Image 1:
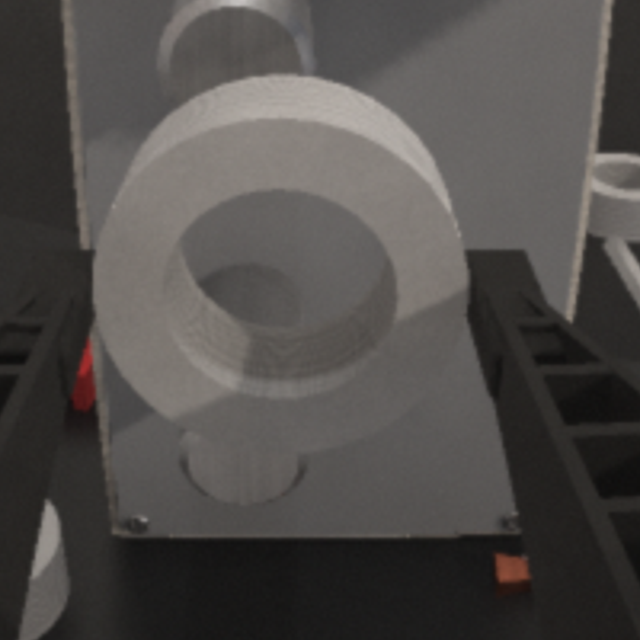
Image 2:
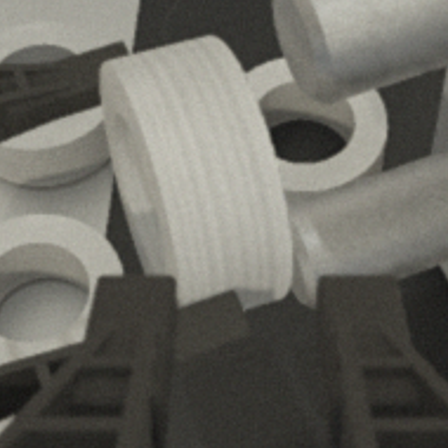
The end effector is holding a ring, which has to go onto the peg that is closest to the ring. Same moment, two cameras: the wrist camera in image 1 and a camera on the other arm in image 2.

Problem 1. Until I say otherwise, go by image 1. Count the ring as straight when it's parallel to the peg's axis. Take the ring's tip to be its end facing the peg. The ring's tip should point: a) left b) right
a
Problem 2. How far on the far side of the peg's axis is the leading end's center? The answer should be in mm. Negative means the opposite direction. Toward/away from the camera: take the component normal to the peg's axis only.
21
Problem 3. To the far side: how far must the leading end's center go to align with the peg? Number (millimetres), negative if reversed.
-21
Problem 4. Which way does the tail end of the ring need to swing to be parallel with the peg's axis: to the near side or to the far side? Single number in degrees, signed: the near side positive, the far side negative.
-3
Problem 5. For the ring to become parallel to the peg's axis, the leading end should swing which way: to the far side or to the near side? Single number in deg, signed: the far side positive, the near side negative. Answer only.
-3
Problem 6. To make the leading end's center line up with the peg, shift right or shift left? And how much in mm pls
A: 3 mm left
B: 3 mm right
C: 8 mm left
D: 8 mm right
C
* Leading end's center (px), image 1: (283, 236)
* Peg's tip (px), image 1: (235, 70)
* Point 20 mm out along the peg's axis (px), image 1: (229, 118)
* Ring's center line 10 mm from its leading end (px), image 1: (281, 266)
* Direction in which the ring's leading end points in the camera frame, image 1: [0.04, -0.34, 0.94]
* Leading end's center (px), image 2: (243, 167)
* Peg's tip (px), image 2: (294, 42)
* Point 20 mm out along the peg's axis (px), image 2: (186, 77)
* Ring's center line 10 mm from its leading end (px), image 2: (191, 181)
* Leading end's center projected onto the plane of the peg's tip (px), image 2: (308, 146)
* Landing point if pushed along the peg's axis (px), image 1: (283, 199)
